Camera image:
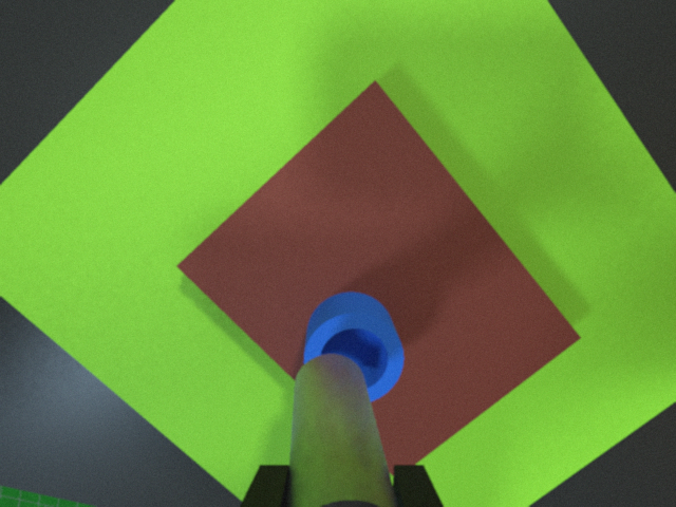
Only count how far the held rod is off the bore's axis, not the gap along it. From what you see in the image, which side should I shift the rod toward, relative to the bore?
The right

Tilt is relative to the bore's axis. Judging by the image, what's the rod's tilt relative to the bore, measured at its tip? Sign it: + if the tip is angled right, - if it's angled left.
-2.4°

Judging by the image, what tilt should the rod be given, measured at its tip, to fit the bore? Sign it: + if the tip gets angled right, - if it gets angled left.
2.4°

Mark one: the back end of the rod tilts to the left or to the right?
right
